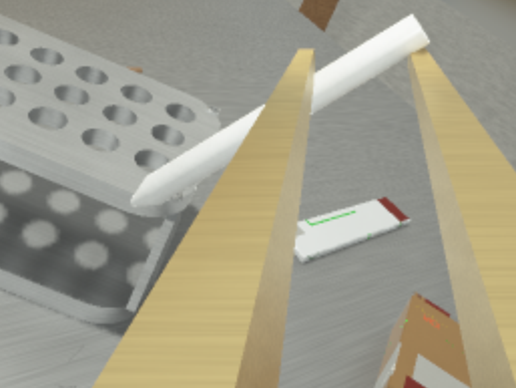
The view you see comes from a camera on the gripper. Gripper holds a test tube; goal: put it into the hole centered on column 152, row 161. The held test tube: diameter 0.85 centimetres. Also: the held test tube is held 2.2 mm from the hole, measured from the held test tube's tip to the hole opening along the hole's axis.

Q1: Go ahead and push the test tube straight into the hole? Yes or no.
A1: No. Tilt the test tube's rear end 32 degrees to the left and 2 degrees away from the viewer, pivoting on its lower end. Move the test tube 24.6 mm away from the viewer. Then guide it straight in.
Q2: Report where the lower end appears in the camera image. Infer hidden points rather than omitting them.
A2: x=132, y=203
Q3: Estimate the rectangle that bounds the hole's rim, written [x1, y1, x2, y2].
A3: [134, 149, 171, 174]
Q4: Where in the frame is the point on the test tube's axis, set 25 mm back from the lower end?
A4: x=206, y=158
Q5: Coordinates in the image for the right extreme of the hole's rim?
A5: x=170, y=168
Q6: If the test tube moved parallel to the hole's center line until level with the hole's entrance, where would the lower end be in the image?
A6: x=130, y=209
